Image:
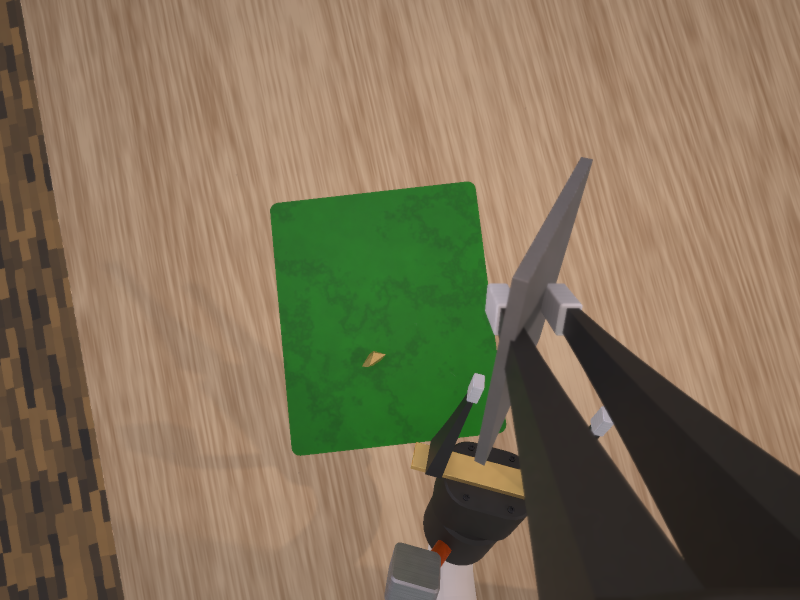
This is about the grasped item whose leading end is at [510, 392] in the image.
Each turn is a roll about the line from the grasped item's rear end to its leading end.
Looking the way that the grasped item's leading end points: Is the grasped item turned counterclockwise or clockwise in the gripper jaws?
clockwise
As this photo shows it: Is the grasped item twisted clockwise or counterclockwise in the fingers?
clockwise
